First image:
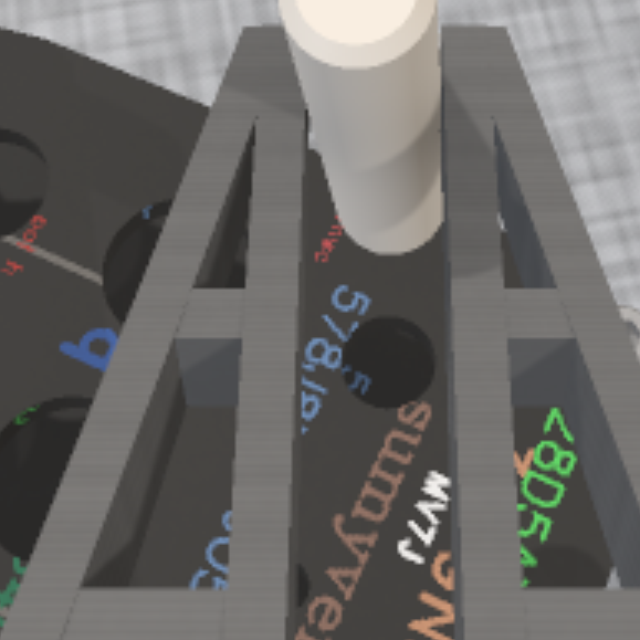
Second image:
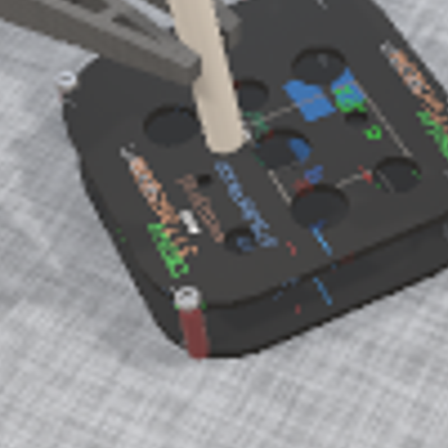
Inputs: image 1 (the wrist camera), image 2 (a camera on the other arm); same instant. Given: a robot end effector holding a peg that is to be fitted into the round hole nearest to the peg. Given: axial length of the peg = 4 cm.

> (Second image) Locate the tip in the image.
(227, 144)

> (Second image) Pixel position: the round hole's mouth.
(240, 240)

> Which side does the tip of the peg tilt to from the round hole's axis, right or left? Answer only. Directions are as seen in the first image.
right

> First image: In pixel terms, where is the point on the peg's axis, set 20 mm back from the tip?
(377, 115)

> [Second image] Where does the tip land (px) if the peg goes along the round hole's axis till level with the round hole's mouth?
(240, 240)

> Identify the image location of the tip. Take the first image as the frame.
(391, 202)

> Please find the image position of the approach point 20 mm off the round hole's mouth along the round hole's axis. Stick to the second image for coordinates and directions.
(232, 179)

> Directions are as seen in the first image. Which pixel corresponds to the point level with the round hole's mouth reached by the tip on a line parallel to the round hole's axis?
(388, 361)

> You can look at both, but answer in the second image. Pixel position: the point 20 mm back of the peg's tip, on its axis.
(205, 58)

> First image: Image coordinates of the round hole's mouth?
(388, 361)

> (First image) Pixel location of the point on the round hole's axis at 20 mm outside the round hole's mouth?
(390, 264)

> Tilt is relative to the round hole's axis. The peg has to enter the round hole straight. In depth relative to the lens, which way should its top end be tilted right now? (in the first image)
Away from the lens

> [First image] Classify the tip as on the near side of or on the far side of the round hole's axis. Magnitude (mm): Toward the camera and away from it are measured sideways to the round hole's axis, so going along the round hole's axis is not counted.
0.0 mm
